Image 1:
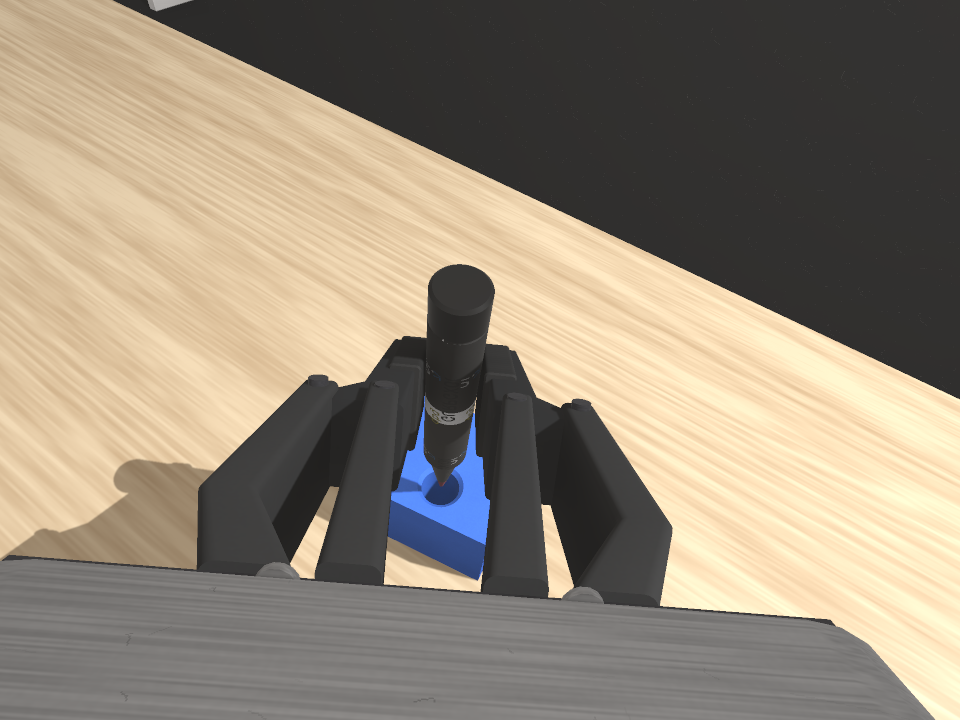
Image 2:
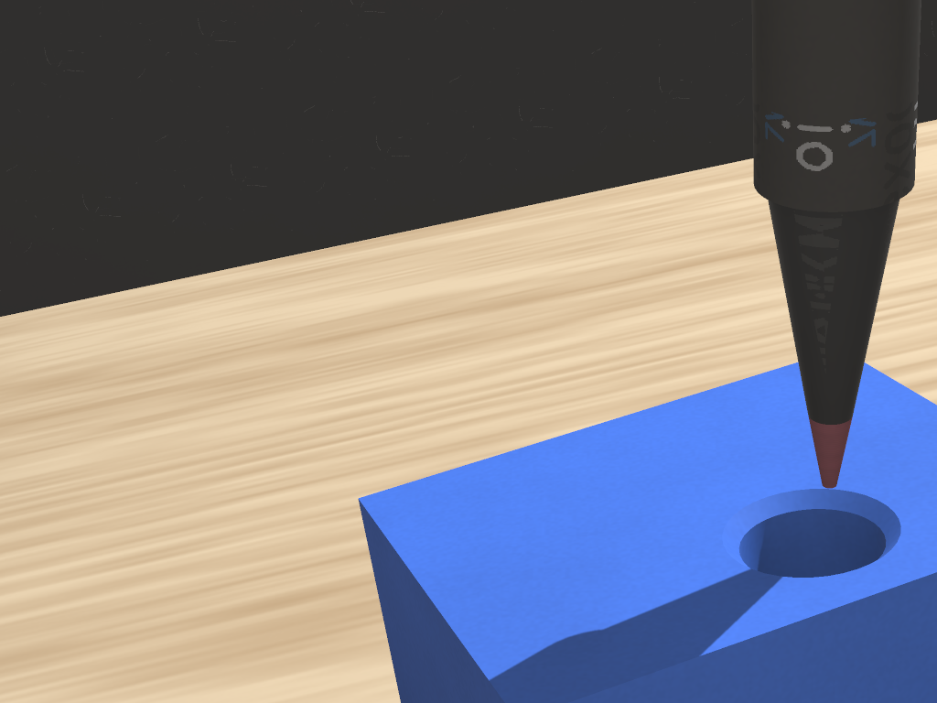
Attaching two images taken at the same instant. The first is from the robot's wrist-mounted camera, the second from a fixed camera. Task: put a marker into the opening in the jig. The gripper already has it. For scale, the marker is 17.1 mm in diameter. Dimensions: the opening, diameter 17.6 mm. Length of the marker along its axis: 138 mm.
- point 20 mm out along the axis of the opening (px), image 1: (442, 464)
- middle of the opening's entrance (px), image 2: (810, 531)
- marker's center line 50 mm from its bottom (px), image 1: (446, 436)
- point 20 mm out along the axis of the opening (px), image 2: (796, 382)
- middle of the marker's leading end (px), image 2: (829, 484)
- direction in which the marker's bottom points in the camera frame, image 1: [-0.09, 0.55, 0.83]
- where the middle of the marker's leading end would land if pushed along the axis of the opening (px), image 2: (834, 537)
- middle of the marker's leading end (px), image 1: (441, 484)
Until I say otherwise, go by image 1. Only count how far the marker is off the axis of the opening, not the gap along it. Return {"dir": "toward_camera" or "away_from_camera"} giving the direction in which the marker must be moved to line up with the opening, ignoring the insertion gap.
{"dir": "away_from_camera"}
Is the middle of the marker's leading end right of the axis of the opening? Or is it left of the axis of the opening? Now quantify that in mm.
right, 0.3 mm
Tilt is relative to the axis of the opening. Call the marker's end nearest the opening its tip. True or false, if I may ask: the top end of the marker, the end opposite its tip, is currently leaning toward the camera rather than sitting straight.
True
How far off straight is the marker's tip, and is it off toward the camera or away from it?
6°, away from the camera
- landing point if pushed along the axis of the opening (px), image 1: (440, 492)
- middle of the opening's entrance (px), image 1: (440, 485)
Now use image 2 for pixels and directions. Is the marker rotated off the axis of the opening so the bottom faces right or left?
left
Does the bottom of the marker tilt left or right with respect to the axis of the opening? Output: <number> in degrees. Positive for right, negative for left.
-5
